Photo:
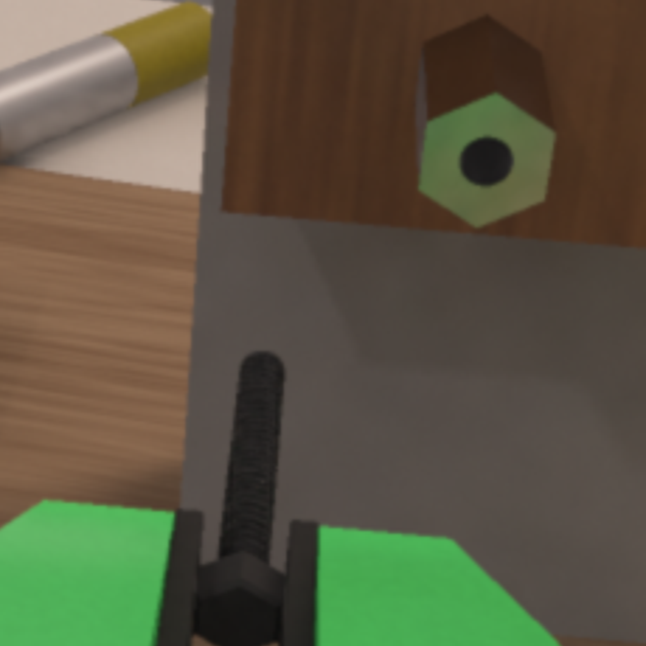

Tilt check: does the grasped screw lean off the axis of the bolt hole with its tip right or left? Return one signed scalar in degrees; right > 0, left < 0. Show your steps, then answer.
Tip at (262, 368)
20 mm back along its center line: (244, 548)
If it were straight, that would be at (245, 547)
The difference has a component of 1.3 px left
At about 17.77 px/mm, that's 1.3 / 17.77 = 0.1 mm
Its rear end leans asin(0.1 / 20) = 0° that way
So: 0
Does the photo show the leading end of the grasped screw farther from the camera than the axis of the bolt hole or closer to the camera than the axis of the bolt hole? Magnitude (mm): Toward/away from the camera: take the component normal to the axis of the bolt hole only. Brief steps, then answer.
Tip at (262, 368), bolt hole at (486, 161)
Gap along the axis ≈ 2.8 mm
Pushed straight in, it lands at (264, 347)
Its miss has a component of 185.7 px farther from the camera
Scale that way ≈ 14.13 px/mm
Offset = 185.7 / 14.13 = 13.1 mm
So: 13.1 mm farther
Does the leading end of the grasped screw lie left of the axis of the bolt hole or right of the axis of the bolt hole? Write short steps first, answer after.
Tip at (262, 368), bolt hole at (486, 161)
Gap along the axis ≈ 2.8 mm
Pushed straight in, it lands at (264, 347)
Its miss has a component of 220.2 px left
Scale that way ≈ 15.83 px/mm
Offset = 220.2 / 15.83 = 13.9 mm
So: Left
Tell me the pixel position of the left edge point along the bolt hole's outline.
(458, 161)
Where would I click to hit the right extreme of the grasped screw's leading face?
(285, 369)
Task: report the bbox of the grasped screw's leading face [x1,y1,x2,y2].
[240, 349, 285, 388]
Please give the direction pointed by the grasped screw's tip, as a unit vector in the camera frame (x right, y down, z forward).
[0.07, -0.55, 0.83]
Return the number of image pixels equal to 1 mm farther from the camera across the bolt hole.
15.0
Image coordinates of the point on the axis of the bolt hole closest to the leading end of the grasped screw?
(488, 180)
